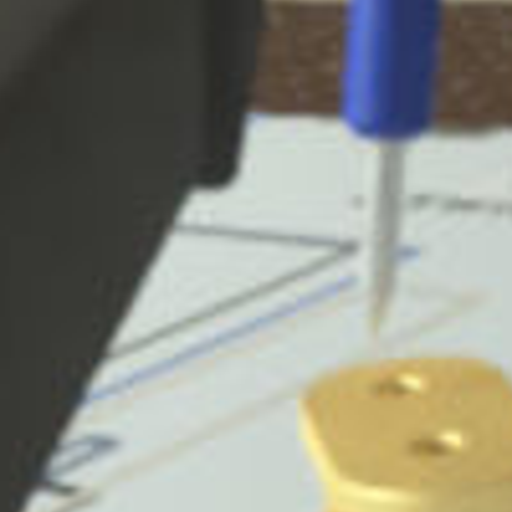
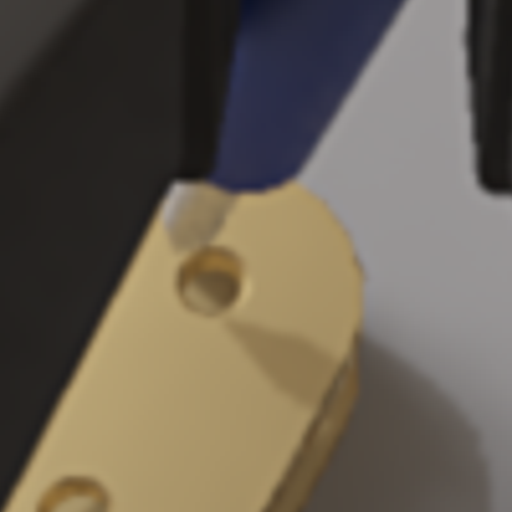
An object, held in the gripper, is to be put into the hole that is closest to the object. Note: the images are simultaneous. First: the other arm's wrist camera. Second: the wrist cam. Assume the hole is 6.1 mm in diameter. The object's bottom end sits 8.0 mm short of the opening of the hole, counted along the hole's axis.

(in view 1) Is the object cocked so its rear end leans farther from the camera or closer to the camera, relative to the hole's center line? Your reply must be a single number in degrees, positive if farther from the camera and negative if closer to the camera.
8

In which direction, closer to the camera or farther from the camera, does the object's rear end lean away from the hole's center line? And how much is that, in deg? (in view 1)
Farther, 8 deg

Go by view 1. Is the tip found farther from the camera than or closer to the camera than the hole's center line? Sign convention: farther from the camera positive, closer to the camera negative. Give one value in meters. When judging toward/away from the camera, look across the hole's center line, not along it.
-0.002

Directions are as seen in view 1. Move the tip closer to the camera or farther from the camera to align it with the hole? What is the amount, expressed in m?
Farther, 0.002 m

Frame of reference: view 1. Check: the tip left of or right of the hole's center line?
Left

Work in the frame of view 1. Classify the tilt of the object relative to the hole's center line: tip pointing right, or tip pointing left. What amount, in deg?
Left, 11 deg

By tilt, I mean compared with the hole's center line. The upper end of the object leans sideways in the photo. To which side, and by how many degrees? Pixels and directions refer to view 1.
Right, 11°
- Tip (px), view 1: (372, 339)
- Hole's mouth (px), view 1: (396, 386)
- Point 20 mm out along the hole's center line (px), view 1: (380, 251)
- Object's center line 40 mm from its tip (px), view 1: (392, 55)
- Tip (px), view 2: (176, 250)
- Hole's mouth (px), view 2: (213, 280)
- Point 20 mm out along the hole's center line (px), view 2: (204, 202)
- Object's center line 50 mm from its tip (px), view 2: (297, 17)
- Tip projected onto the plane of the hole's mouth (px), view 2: (180, 280)
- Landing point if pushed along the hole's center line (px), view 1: (379, 393)
